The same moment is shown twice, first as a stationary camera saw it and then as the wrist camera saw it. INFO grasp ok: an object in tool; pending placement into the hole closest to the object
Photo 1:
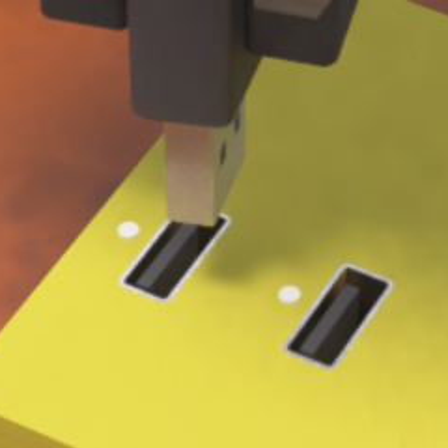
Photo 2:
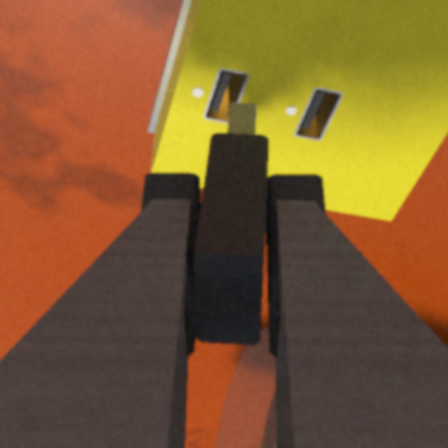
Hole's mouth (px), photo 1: x=175, y=251
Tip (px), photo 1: x=207, y=188
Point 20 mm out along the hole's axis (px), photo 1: x=172, y=88
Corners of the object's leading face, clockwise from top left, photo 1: x=200, y=149, x=246, y=156, x=214, y=228, x=166, y=221
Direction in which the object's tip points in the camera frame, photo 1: [0.01, 0.69, 0.72]
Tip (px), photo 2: x=242, y=130
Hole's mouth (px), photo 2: x=225, y=96
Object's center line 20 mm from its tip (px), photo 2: x=236, y=209
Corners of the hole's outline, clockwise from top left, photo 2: x=221, y=69, x=247, y=74, x=230, y=122, x=205, y=117
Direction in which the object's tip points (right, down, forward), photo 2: [0.06, -0.56, 0.83]
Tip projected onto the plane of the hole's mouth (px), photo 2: x=242, y=96
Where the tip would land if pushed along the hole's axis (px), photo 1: x=207, y=255

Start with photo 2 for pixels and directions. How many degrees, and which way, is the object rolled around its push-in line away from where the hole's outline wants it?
14° counterclockwise.

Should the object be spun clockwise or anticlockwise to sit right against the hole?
clockwise

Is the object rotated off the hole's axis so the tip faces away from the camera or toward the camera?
Away

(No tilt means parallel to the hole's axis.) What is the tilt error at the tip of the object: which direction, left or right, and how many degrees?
Right, 3°

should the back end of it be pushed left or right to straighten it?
right

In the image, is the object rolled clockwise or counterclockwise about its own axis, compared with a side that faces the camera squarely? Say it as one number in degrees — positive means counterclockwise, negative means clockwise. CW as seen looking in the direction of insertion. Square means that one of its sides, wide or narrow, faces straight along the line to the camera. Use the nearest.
+3

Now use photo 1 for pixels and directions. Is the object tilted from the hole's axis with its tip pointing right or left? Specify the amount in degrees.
Right, 1°

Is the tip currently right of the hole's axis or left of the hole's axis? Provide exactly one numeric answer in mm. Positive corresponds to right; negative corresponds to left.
+3

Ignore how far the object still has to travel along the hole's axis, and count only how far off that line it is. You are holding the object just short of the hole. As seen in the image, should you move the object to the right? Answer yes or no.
No
